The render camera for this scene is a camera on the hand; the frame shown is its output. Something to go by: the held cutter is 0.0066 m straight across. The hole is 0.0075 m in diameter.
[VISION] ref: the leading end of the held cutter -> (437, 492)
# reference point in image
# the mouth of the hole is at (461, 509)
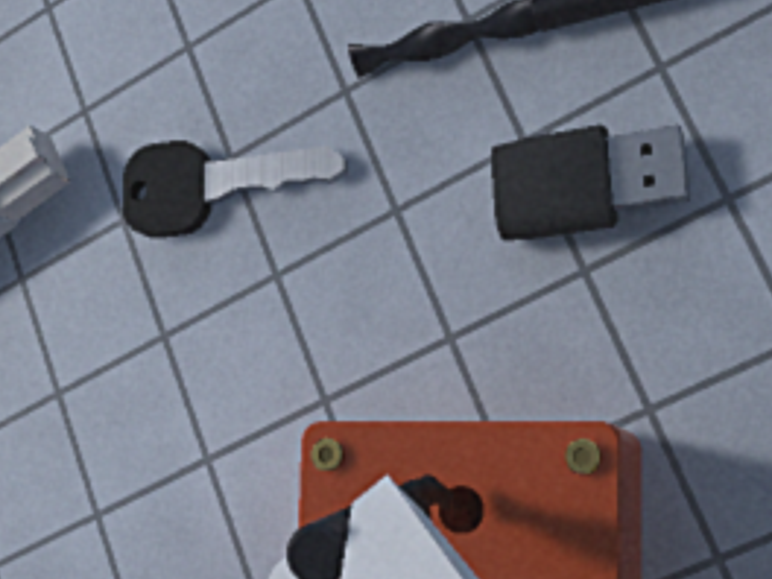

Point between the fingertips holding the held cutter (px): (350, 536)
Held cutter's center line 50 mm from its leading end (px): (347, 538)
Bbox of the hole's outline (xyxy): [438, 485, 484, 534]
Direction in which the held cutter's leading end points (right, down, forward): [0.24, 0.00, 0.97]
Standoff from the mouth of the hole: 5.7 mm
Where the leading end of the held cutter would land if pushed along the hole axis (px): (449, 493)

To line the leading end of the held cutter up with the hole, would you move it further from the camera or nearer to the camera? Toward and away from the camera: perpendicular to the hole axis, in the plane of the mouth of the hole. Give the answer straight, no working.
Nearer

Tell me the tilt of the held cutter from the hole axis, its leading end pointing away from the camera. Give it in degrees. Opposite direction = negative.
+8

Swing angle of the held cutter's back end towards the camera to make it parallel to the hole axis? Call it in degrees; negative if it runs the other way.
-8

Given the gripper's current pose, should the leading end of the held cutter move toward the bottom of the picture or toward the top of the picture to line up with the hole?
Down

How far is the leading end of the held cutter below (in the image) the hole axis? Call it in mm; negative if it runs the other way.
-2.4
